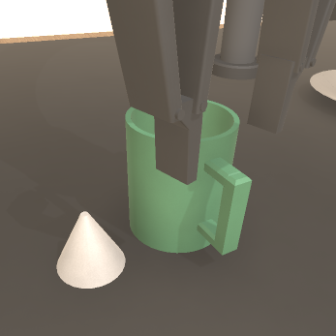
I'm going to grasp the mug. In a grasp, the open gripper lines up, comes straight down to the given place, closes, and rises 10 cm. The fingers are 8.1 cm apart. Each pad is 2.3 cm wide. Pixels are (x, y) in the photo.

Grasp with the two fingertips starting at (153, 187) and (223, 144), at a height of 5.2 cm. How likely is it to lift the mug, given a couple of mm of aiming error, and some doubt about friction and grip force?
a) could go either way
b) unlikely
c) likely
a
